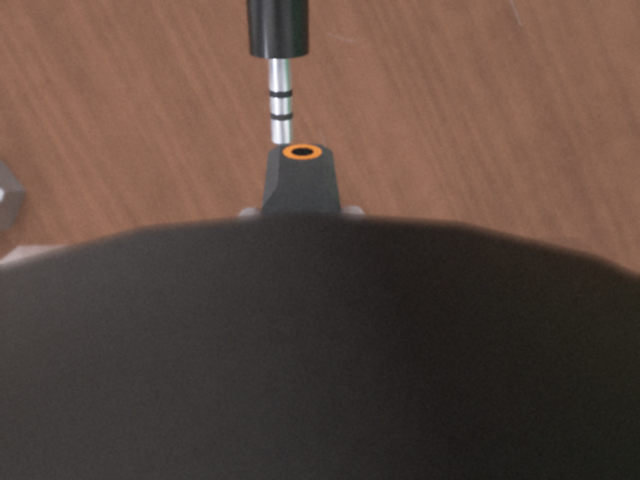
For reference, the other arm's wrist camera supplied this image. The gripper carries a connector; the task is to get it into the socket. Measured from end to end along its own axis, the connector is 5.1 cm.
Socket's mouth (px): [302, 151]
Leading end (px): [282, 142]
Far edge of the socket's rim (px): [302, 147]
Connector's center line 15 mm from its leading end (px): [279, 45]
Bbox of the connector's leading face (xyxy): [275, 140, 290, 145]
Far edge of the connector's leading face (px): [282, 139]
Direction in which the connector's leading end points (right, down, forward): [0.00, 0.85, 0.53]
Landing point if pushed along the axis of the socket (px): [283, 165]
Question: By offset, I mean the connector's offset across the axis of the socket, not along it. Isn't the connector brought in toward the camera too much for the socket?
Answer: Yes
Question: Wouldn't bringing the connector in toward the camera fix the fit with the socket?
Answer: No
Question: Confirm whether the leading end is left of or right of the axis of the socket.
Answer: Left
